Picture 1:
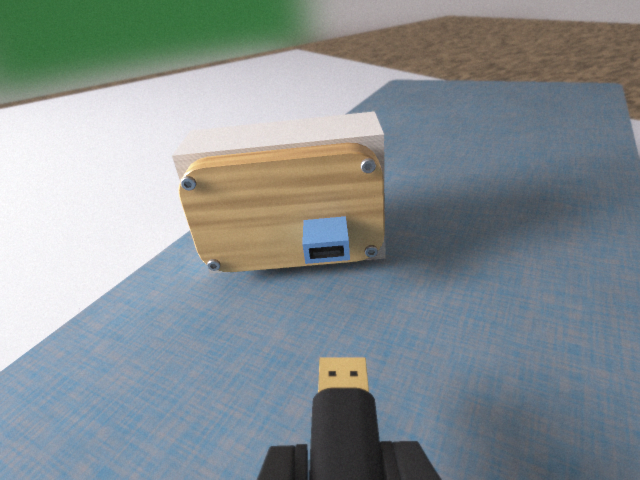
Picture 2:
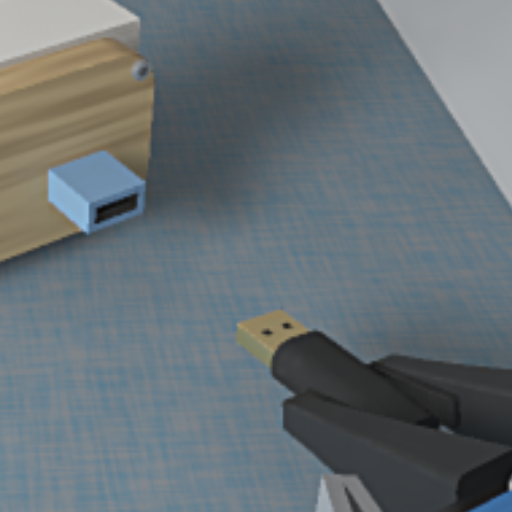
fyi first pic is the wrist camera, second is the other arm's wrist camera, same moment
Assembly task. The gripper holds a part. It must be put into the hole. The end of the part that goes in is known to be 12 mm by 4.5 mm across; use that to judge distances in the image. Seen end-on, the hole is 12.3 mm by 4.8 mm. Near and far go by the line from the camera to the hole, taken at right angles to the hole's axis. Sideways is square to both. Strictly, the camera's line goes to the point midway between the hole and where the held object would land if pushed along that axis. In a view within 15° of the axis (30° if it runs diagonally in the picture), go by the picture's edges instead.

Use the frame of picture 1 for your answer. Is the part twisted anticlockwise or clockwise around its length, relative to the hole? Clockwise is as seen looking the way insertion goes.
Clockwise
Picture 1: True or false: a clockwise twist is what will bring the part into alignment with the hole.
False
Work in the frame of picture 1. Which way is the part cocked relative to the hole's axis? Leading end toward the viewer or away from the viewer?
Away
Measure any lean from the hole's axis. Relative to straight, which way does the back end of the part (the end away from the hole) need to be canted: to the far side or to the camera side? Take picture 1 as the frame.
Far side
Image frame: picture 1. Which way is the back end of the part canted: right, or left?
It's canted left.
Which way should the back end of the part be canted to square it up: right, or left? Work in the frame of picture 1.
It should be canted right.
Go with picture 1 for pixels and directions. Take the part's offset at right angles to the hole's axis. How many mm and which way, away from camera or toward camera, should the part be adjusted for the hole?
2.8 mm toward the camera.
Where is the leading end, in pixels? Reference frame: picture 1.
(342, 362)
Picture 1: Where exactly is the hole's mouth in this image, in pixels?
(326, 252)
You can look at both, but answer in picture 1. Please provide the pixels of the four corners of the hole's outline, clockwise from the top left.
(308, 248), (343, 245), (344, 256), (310, 259)
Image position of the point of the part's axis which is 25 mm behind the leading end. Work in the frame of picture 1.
(345, 453)
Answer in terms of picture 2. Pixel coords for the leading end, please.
(257, 324)
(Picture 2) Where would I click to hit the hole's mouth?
(116, 208)
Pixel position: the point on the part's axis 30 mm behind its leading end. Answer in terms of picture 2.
(359, 401)
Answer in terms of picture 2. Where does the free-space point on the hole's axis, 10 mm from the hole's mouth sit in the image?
(143, 230)
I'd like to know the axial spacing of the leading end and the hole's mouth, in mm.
45.9 mm
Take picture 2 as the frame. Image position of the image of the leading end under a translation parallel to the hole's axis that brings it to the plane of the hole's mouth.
(125, 214)
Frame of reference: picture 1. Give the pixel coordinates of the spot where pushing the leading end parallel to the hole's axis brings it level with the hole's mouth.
(335, 258)
